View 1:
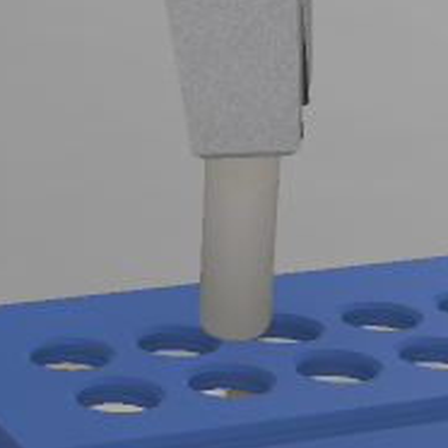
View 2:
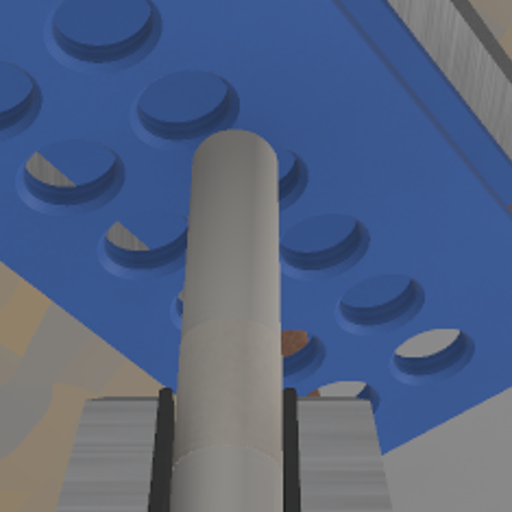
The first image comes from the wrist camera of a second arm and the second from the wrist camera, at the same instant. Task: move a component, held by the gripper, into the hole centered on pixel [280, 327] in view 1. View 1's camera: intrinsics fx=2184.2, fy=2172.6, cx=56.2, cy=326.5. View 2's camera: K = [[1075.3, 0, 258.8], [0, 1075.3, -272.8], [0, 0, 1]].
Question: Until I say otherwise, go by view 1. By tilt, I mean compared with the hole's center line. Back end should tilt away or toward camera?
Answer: away
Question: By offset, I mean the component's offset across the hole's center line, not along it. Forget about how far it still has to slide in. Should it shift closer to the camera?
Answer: No
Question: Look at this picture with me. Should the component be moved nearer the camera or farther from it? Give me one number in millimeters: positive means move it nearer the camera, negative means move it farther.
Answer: -3 mm
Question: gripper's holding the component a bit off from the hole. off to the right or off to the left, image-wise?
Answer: to the left
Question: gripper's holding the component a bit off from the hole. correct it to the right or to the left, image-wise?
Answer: to the right
